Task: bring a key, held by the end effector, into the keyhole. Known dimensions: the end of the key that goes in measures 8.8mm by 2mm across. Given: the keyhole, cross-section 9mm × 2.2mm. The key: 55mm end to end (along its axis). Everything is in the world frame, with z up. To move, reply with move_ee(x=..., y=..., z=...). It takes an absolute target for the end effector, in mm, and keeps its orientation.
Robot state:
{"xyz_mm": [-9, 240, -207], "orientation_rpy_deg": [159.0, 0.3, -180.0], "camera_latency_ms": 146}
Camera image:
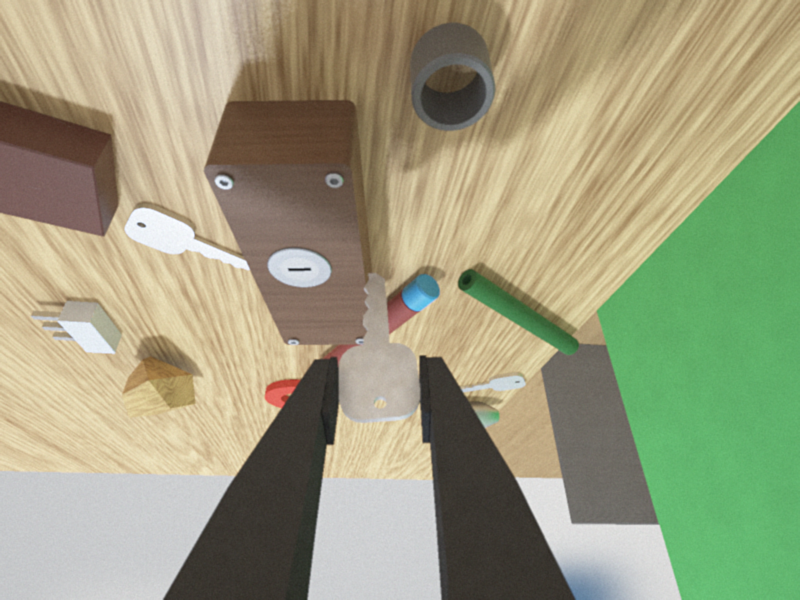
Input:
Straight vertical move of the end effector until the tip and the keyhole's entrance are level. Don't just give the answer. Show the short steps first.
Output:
Now at [-9, 240, -207]
Move by [0, 0, -6]
x: -9 + 0 = -9
y: 240 + 0 = 240
z: -207 - 6 = -213
Final answer: move_ee(x=-9, y=240, z=-213)
